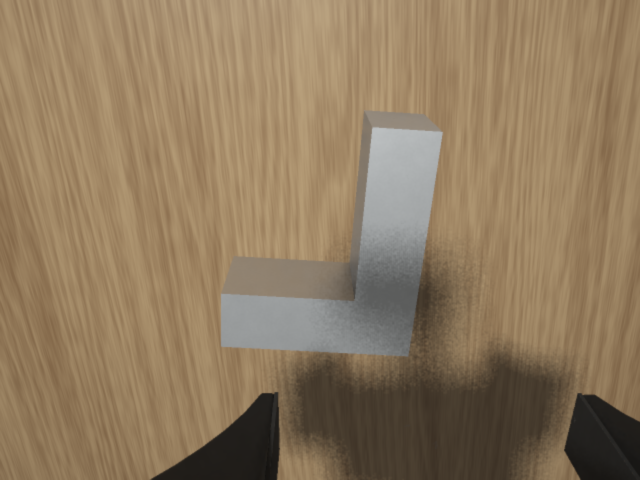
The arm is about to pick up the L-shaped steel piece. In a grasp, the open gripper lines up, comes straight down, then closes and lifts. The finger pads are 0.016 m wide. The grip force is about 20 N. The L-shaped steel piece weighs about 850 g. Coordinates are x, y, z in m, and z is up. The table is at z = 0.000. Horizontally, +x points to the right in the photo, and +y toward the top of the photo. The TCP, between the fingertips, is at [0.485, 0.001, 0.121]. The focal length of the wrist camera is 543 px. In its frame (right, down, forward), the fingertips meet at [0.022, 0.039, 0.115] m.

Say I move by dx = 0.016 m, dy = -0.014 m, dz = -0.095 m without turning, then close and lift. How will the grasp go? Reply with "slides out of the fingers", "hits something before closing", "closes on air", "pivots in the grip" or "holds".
hits something before closing

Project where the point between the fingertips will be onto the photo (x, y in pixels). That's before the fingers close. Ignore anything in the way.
[419, 278]
